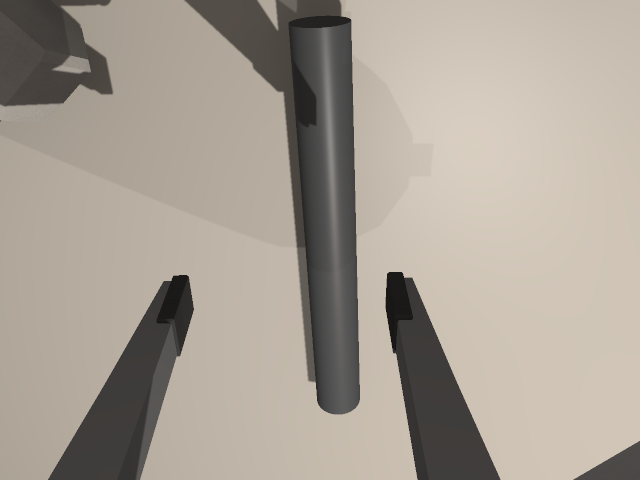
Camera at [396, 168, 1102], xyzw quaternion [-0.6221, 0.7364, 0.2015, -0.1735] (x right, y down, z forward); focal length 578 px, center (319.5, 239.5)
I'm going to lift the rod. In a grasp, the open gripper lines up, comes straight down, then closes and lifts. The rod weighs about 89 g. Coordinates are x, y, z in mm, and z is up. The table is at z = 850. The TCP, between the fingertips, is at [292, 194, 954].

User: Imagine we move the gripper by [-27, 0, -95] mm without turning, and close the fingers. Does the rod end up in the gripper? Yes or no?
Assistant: Yes

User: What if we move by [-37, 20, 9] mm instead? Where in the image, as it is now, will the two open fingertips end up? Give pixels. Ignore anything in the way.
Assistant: [161, 405] and [342, 403]

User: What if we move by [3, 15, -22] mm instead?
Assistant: [158, 255] and [334, 252]

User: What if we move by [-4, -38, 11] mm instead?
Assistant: [311, 306] and [517, 303]

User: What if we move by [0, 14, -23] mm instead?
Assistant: [164, 259] and [338, 257]
